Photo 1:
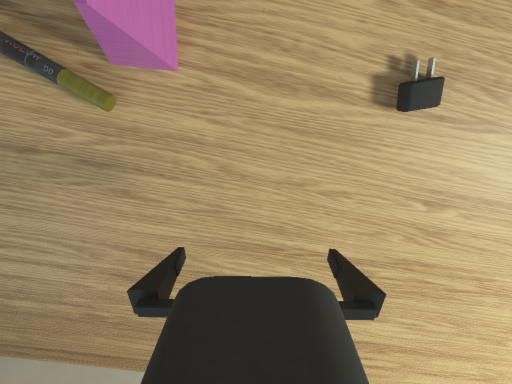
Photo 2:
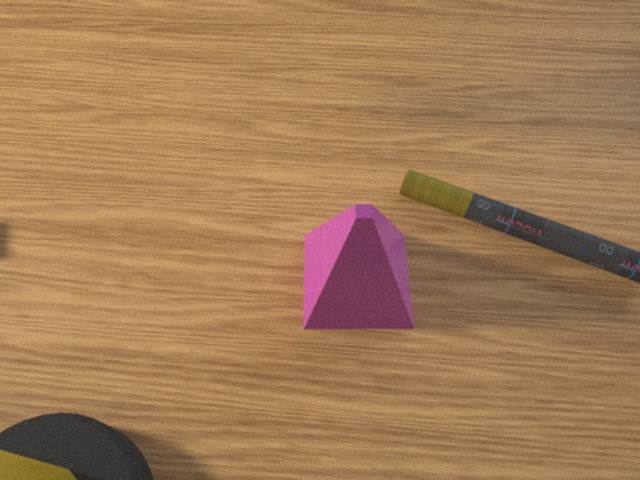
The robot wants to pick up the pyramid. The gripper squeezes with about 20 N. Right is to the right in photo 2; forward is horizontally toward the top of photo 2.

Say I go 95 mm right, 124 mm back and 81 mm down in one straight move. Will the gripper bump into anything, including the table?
Yes
